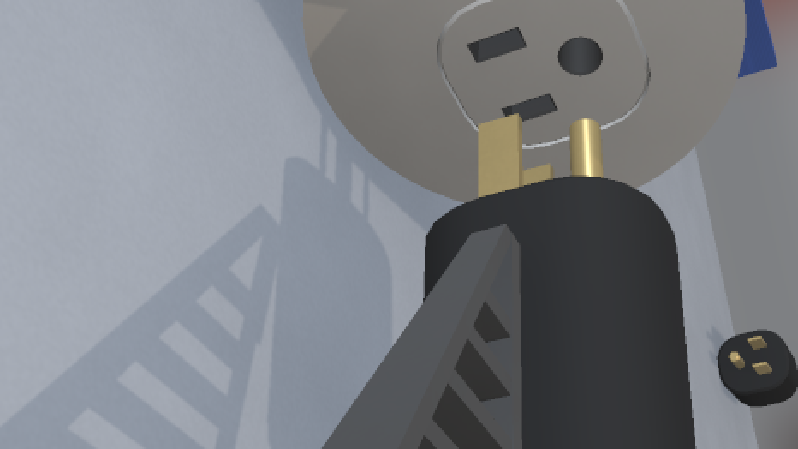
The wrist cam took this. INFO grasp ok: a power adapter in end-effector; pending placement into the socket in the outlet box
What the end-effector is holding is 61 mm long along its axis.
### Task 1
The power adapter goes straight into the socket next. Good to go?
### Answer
Not yet. Tilt the power adapter's tail end 2° to the left and 11° nearer to the camera, pivoting on its tip. Shift the power adapter 0.8 mm to the left and 4.9 mm nearer to the camera. Then guide it straight in.
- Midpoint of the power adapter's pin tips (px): [548, 136]
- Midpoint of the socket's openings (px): [544, 68]
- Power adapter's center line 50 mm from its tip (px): [557, 441]
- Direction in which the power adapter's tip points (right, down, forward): [-0.03, -0.90, 0.43]
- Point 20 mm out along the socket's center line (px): [542, 155]
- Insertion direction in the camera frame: [0.00, -0.80, 0.60]
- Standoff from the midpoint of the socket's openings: 10.1 mm
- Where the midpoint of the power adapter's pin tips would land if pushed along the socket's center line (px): [549, 94]
